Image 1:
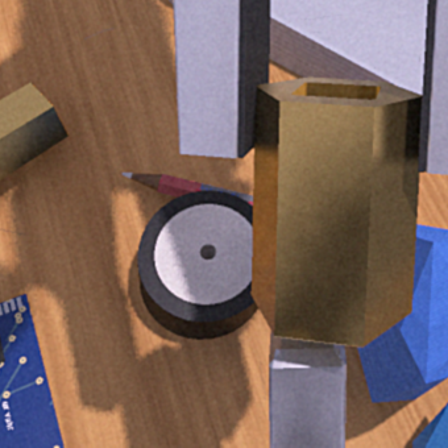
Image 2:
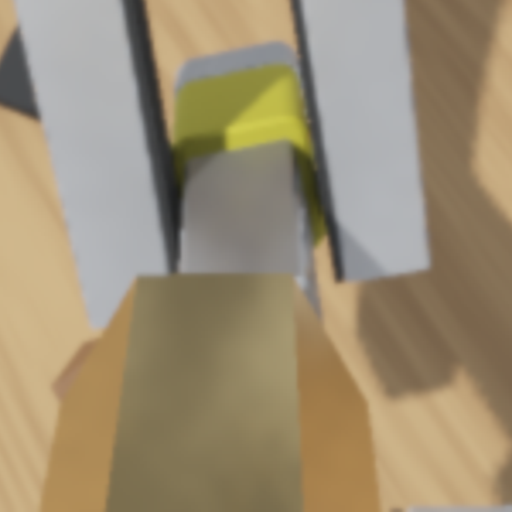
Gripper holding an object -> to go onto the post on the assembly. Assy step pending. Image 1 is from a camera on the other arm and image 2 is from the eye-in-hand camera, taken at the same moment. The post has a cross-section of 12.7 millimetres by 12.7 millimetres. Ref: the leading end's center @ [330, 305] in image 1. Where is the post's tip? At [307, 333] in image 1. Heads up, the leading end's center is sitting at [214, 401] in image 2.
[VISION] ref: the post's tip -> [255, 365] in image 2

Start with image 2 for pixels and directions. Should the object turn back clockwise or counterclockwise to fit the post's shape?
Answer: counterclockwise
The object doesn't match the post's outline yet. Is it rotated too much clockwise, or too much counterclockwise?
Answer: It's rotated too much clockwise.
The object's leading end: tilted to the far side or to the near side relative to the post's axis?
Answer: Near side
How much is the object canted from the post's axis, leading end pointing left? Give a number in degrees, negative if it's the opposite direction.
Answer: -1
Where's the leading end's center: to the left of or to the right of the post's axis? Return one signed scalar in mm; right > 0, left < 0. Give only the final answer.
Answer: -3.8
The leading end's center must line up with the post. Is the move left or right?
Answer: Right
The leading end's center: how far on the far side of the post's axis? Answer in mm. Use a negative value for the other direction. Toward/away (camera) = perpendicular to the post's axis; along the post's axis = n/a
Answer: +0.5
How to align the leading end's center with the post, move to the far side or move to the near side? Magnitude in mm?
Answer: 0.5 mm to the near side
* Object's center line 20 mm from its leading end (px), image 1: [334, 190]
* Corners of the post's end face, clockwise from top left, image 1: [277, 316], [335, 315], [339, 351], [275, 352]
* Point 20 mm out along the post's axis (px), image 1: [307, 223]
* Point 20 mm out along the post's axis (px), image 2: [261, 485]
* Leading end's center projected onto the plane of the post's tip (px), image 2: [214, 373]
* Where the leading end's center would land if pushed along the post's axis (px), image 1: [329, 333]
